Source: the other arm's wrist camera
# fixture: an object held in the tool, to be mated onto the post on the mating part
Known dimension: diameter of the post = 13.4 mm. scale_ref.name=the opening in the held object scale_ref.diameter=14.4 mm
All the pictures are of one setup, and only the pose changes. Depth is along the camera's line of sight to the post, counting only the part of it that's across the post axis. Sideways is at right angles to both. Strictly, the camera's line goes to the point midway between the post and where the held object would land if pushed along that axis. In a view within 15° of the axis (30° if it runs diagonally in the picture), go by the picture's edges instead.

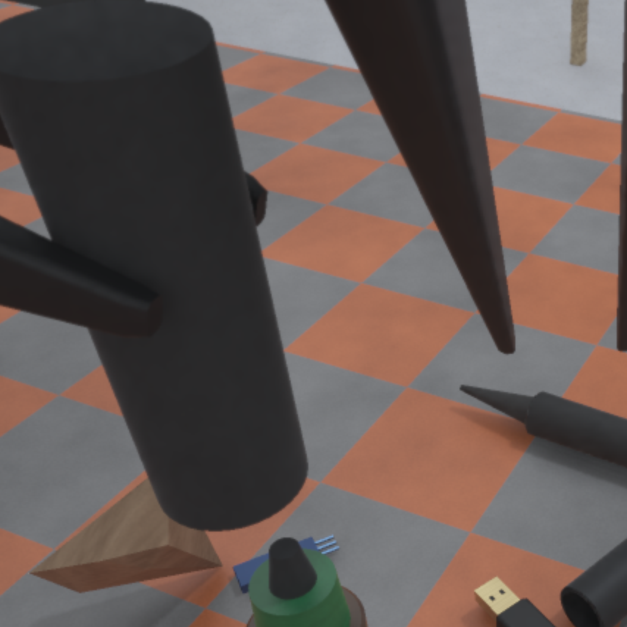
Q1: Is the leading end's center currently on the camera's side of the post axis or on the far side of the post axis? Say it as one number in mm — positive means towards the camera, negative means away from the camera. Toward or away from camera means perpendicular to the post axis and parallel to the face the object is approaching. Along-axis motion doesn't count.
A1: 2.9

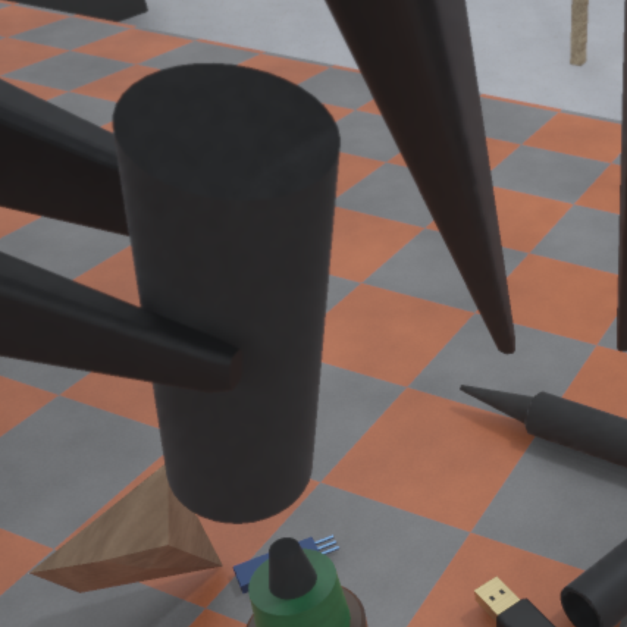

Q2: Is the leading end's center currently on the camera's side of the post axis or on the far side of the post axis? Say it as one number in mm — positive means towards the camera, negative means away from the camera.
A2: -2.3

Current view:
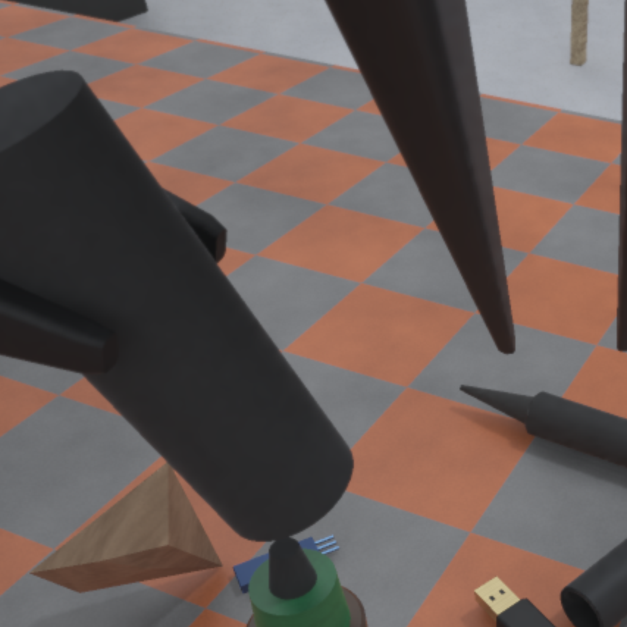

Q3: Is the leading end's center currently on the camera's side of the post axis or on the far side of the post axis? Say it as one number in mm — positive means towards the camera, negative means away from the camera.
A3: 1.6

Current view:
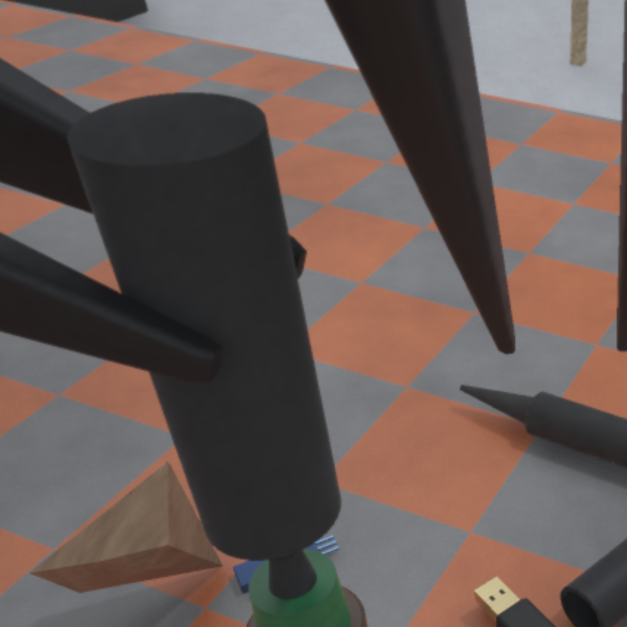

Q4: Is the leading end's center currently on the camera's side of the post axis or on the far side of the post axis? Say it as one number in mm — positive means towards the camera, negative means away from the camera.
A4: 0.0
